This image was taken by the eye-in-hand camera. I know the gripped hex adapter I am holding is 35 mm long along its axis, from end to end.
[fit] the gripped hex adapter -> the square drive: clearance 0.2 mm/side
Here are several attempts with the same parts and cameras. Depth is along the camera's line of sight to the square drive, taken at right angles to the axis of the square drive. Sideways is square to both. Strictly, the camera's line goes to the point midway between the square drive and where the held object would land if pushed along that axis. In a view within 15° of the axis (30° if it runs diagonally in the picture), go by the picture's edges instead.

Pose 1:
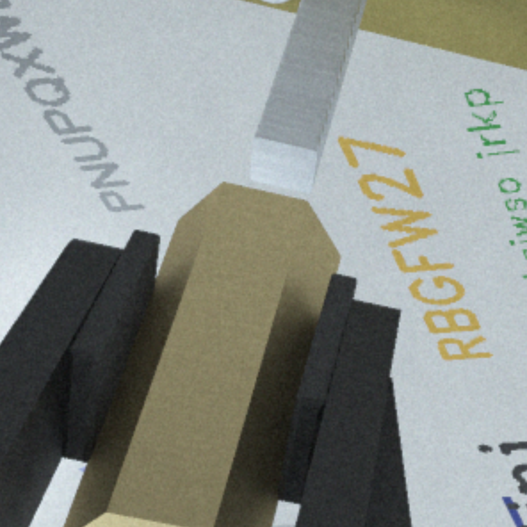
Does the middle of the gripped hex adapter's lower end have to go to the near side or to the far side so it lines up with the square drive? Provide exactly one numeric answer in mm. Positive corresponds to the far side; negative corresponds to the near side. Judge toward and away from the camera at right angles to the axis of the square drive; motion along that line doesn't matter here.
0
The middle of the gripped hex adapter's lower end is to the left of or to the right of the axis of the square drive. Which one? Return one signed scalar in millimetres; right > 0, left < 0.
0

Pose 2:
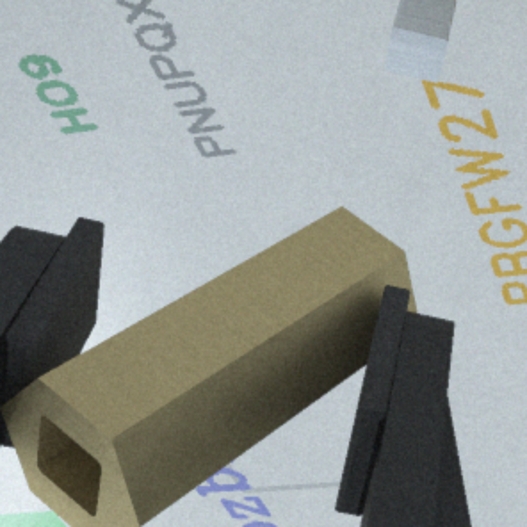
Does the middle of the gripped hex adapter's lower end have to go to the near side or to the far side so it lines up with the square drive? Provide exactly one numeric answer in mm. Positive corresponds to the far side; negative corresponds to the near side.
-2
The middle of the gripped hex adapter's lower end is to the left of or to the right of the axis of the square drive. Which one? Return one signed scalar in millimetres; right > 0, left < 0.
0

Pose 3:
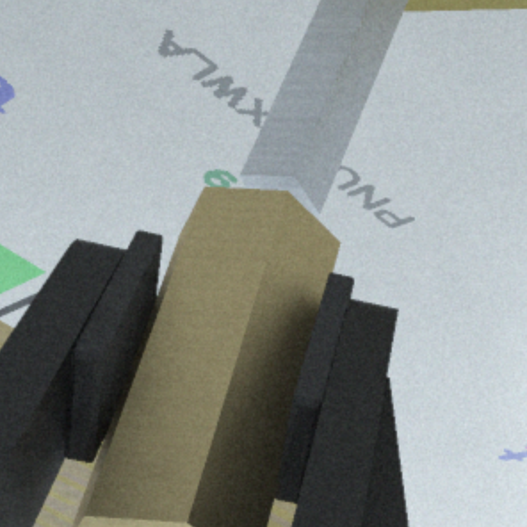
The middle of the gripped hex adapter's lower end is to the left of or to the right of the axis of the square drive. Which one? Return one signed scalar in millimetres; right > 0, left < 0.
0

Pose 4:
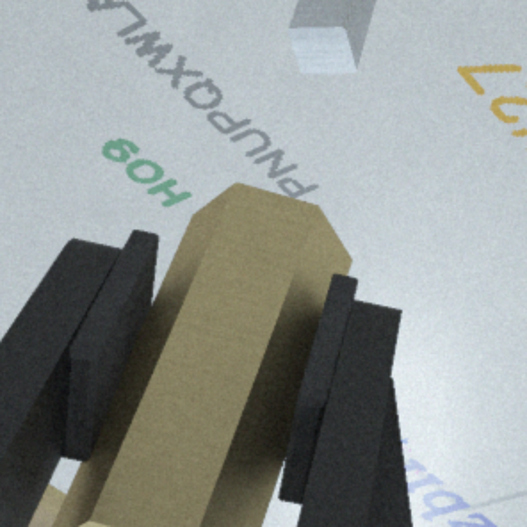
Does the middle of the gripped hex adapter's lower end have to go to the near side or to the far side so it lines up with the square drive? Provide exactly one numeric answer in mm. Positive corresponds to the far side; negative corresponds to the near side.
-1
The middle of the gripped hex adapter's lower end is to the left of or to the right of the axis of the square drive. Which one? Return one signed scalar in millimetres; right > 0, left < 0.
+1

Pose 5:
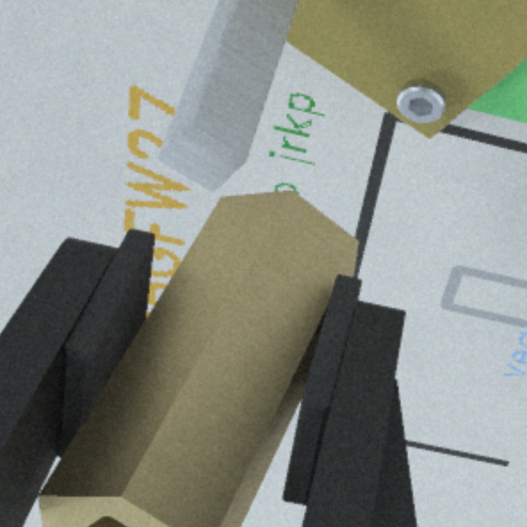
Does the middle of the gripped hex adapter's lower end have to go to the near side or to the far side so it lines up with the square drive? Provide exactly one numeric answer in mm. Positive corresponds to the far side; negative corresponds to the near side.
-4
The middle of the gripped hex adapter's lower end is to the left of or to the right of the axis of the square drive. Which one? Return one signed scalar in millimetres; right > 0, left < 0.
+10

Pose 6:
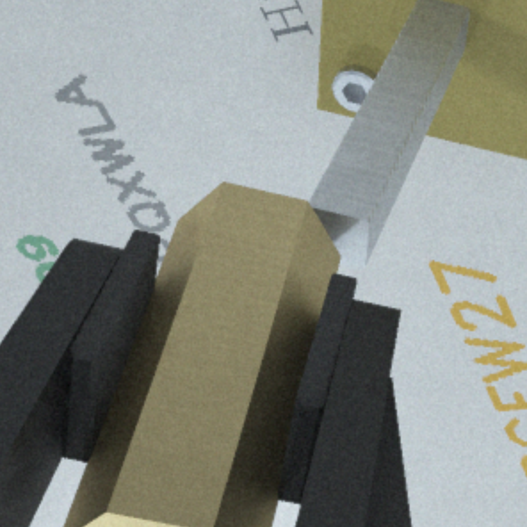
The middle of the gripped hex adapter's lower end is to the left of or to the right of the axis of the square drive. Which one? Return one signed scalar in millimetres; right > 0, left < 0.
-6

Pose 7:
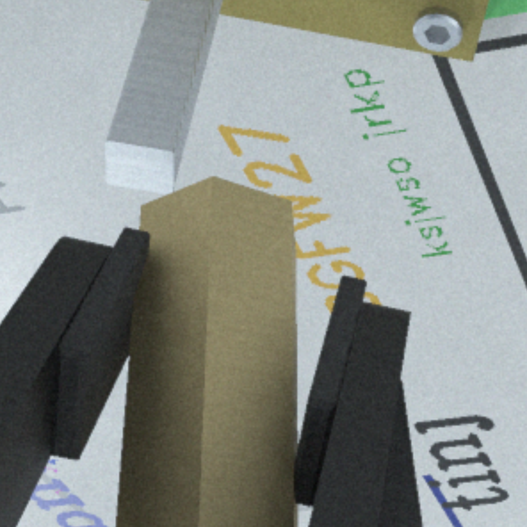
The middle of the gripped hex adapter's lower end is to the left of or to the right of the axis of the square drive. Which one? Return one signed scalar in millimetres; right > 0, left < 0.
+9

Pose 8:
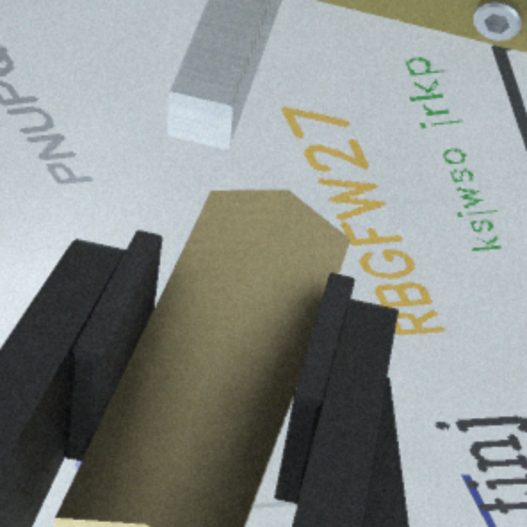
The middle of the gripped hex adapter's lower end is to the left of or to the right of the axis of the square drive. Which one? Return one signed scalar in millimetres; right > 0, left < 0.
+10
